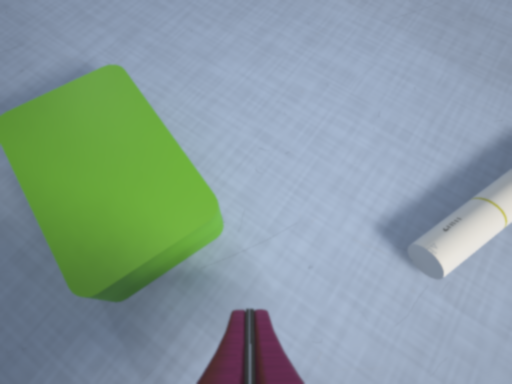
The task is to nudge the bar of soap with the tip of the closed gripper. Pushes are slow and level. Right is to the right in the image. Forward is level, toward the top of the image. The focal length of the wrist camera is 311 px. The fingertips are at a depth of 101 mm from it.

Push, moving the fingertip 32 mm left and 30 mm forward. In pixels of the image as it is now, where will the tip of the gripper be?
[162, 224]

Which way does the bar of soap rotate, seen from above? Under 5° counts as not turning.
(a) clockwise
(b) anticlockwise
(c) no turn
c

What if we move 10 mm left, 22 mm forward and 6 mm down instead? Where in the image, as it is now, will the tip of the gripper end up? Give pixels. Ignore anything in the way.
[223, 250]
